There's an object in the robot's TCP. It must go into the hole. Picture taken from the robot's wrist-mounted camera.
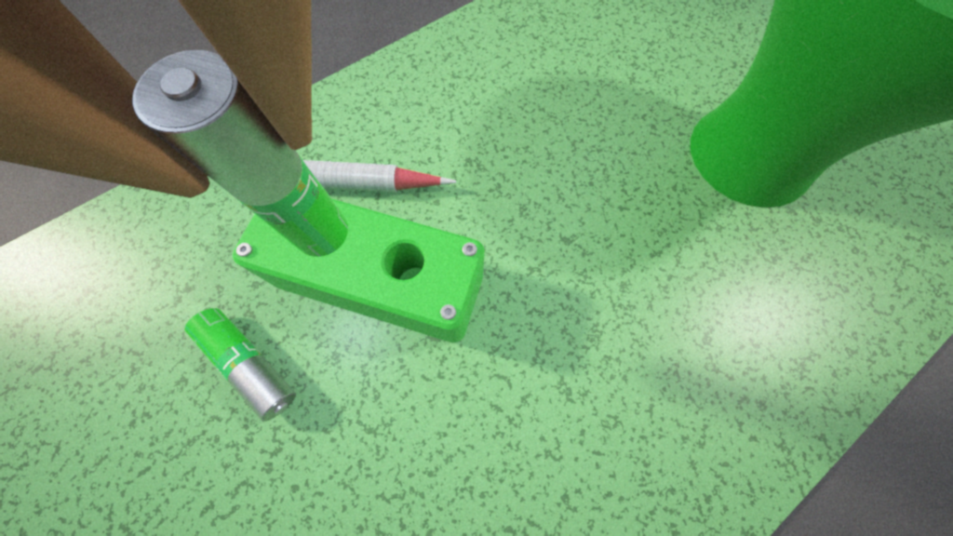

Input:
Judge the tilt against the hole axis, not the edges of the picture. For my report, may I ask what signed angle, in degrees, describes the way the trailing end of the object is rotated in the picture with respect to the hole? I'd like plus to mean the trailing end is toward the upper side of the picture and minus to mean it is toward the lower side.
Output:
-2°
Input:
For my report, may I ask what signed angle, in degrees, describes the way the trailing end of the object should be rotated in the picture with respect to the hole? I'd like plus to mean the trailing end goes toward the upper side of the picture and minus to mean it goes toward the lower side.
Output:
+2°
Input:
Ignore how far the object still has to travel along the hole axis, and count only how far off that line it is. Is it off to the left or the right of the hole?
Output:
left
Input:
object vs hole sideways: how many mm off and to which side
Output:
14.4 mm, left
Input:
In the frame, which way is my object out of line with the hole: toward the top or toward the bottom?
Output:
bottom
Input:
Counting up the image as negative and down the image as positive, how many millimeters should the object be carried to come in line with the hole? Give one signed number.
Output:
-7.3 mm
